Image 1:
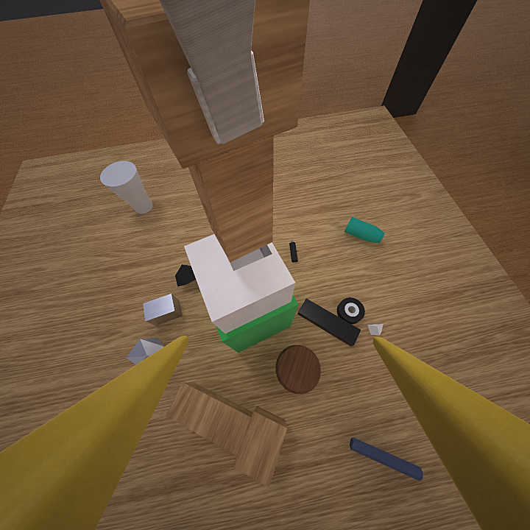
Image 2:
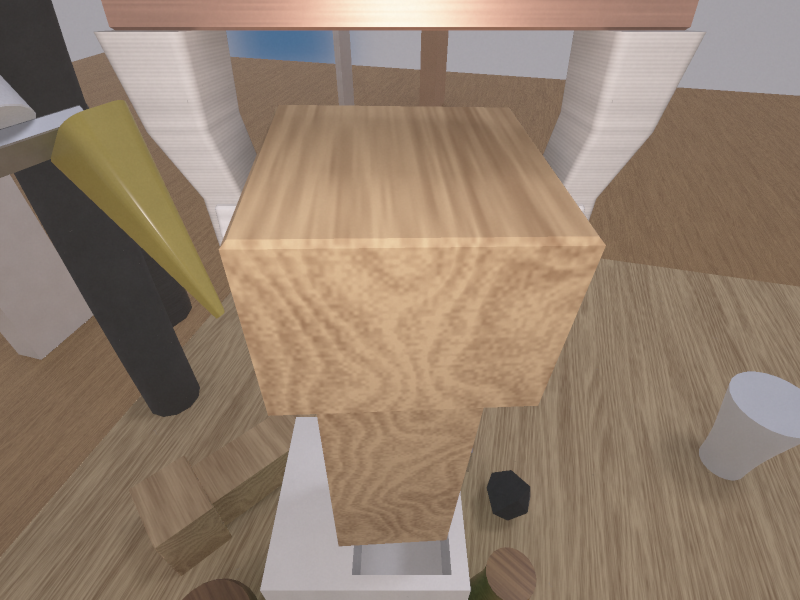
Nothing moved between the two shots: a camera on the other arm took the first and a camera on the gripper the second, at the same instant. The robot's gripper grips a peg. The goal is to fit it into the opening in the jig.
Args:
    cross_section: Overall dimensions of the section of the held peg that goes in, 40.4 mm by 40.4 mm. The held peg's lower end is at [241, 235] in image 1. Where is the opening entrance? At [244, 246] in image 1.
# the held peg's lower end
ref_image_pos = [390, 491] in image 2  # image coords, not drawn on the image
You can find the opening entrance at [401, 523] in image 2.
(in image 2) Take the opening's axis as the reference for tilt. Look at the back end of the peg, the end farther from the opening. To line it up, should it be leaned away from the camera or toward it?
Away

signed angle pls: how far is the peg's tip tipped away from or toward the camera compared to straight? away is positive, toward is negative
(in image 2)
+2°

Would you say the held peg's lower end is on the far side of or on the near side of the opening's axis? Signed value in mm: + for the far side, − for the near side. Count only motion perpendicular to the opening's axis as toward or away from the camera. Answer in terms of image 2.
2.1

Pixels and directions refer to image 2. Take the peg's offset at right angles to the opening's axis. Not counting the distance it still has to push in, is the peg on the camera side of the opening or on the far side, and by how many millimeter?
On the far side, 2.1 mm.

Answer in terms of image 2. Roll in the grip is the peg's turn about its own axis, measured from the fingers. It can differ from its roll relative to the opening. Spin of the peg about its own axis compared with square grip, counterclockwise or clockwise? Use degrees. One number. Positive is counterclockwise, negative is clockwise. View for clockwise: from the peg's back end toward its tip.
4

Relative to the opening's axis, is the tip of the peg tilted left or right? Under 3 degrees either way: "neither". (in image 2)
neither

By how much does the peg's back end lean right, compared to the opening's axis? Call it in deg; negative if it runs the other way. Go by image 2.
2

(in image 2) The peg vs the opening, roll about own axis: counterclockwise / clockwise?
counterclockwise

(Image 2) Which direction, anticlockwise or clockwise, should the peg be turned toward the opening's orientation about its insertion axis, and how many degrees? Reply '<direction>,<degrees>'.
clockwise,4

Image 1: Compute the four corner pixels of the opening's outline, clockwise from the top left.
[218, 238], [255, 223], [272, 254], [233, 271]

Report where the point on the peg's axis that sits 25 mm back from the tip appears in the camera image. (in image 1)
[237, 217]

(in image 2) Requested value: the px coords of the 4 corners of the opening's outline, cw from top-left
[358, 478], [444, 478], [451, 574], [351, 574]

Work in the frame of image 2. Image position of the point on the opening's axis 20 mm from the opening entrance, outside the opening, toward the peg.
[401, 502]

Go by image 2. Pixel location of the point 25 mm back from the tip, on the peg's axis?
[391, 461]

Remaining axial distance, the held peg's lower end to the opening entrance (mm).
25.9 mm

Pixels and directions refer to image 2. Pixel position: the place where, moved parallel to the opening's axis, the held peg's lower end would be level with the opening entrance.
[391, 518]

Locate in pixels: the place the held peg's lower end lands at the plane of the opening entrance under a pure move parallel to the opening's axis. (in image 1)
[244, 250]

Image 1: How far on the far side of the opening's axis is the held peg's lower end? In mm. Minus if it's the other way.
-5.0

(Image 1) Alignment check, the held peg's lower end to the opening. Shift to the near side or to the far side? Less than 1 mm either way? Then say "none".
far side
